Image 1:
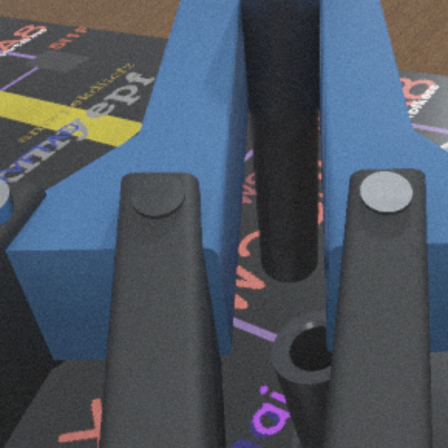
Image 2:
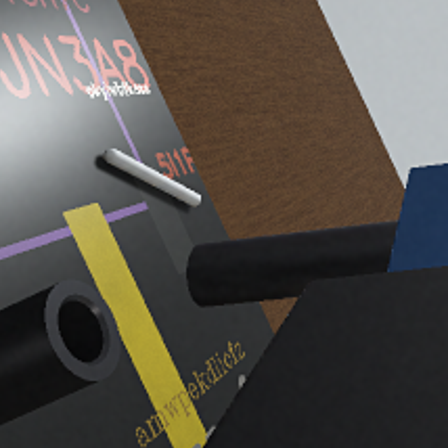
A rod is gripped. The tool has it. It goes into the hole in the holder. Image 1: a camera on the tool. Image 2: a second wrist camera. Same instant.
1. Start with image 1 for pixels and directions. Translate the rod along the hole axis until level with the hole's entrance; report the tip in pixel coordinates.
(315, 345)
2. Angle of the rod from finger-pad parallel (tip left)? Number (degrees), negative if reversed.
0
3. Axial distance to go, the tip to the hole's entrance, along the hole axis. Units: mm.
21 mm
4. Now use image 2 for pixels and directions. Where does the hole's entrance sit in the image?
(84, 329)
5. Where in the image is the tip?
(203, 275)
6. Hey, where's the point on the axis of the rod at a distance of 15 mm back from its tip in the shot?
(295, 264)
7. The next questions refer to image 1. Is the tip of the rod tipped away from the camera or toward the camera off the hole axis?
away
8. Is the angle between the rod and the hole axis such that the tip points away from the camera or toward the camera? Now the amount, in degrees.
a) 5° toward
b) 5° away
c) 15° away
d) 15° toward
c
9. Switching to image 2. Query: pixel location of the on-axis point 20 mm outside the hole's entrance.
(195, 278)
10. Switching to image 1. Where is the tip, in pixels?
(289, 258)
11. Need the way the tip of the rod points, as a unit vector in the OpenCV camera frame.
[-0.01, 0.75, 0.66]
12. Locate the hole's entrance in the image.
(315, 345)
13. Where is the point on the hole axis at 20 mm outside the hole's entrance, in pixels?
(291, 264)
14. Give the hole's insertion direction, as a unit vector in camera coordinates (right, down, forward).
[0.20, 0.86, 0.48]
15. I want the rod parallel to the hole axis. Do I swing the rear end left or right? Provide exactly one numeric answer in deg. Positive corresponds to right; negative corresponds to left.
-9
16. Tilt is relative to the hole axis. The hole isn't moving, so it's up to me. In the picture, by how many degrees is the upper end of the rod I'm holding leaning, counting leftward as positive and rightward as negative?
-9°
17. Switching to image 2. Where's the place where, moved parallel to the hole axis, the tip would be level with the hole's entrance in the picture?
(84, 329)
